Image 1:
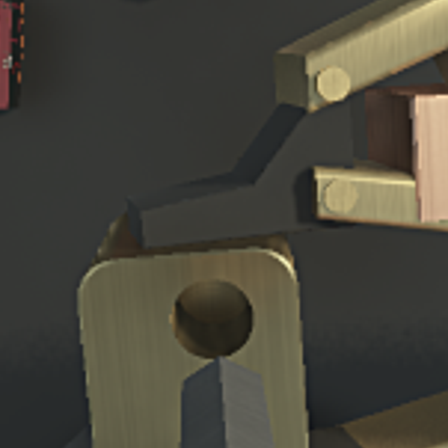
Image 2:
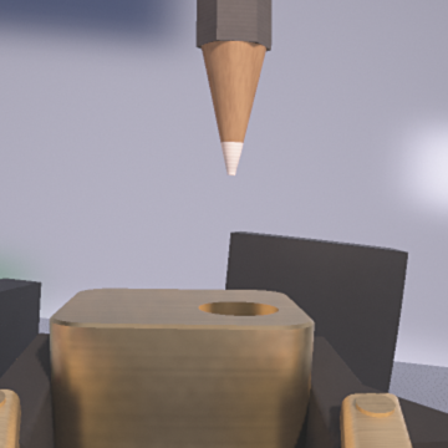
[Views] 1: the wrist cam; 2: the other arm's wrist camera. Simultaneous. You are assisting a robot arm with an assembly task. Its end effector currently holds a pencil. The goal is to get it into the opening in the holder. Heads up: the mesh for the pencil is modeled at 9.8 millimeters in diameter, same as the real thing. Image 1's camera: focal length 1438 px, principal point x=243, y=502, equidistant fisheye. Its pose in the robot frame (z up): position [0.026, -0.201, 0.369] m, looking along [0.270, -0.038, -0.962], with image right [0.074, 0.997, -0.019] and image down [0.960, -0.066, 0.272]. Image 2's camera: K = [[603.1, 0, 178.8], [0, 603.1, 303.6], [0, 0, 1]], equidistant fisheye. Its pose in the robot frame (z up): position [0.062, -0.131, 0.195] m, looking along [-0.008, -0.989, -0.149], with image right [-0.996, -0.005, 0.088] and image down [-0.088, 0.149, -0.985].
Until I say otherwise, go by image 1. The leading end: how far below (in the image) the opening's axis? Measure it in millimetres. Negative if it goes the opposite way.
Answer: 1.4
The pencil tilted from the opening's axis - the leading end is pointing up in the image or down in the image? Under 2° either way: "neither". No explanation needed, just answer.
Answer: neither
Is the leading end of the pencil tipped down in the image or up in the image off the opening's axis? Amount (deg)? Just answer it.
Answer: down, 0.6°
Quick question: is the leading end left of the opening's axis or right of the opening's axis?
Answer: right
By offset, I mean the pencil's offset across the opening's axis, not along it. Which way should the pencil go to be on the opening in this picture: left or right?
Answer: left
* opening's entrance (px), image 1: x=212, y=319
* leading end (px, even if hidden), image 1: x=220, y=363
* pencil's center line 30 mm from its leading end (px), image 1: x=226, y=435
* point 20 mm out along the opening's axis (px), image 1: x=210, y=357
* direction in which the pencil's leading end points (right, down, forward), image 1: [-0.03, -0.33, 0.94]
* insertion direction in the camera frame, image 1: [-0.01, -0.34, 0.94]
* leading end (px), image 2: x=231, y=175
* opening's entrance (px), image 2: x=238, y=308
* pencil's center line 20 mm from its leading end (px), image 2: x=234, y=24
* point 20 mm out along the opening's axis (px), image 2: x=241, y=156
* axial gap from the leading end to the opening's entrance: 17.5 mm
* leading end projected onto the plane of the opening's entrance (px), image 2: x=228, y=309
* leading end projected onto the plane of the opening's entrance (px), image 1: x=221, y=329
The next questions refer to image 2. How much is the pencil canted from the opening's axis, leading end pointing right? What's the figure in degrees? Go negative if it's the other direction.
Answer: -0.7
